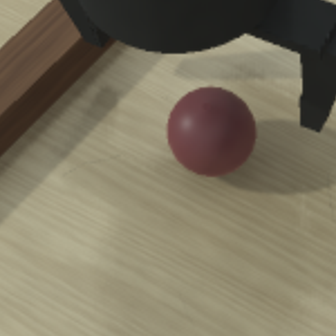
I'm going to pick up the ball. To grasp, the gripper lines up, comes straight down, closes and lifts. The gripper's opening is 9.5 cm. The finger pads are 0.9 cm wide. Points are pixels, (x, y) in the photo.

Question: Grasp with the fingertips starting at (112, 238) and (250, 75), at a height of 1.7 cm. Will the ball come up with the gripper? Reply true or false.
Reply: true
